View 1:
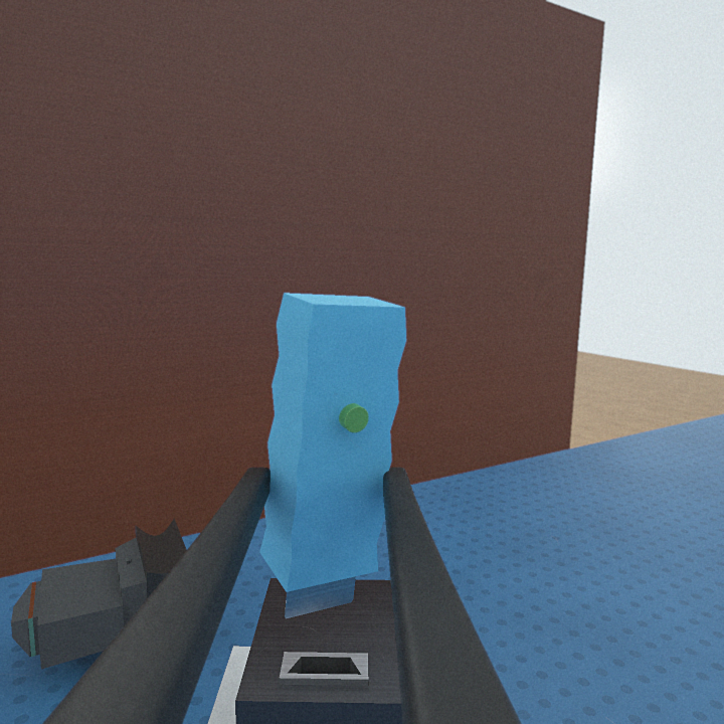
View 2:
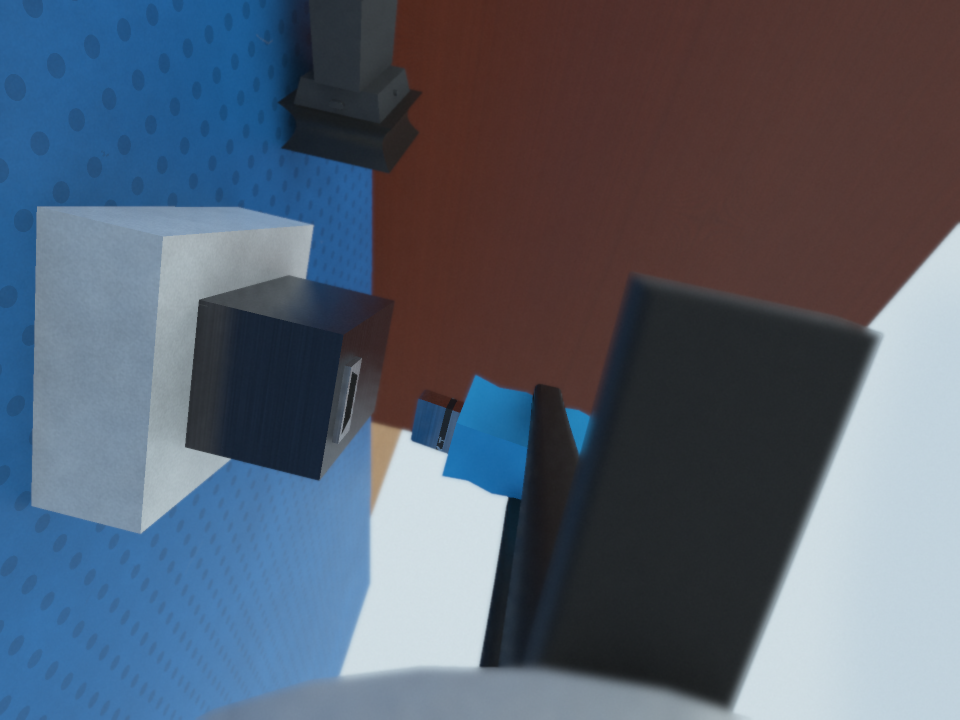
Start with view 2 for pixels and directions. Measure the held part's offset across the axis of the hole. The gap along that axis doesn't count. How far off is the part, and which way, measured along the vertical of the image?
1.3 mm toward the top
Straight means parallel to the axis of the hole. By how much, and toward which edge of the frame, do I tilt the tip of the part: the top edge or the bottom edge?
5° toward the bottom edge
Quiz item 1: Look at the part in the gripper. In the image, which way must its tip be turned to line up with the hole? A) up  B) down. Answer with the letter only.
B
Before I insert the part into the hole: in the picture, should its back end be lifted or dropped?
Lifted
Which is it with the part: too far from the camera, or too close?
Too close to the camera, 3.7 mm.
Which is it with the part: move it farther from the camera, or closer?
Move it farther from the camera, 3.7 mm.
